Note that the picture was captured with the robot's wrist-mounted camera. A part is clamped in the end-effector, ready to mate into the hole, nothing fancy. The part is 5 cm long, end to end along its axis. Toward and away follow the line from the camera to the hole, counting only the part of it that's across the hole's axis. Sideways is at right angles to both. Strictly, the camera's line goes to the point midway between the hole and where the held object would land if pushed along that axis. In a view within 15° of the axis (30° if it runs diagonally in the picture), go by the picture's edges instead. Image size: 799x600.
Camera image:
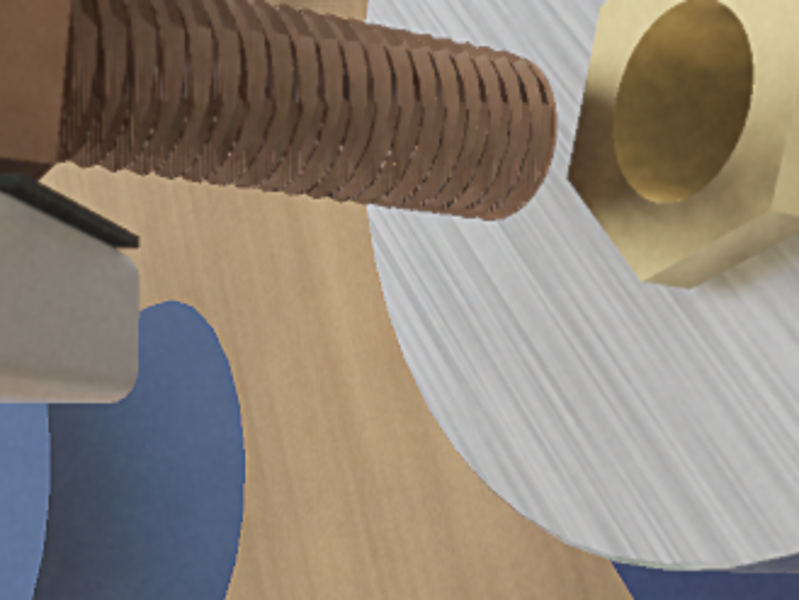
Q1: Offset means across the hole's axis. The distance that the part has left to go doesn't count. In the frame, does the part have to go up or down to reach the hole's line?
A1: It has to go up in the frame.
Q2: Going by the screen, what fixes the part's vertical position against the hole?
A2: Bring it higher
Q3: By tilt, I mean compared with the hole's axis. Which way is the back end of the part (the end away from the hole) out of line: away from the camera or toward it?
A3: Toward it
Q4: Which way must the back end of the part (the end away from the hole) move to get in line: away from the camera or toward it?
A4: Away from the camera
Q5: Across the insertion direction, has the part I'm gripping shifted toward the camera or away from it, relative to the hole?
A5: It has shifted away from the camera.
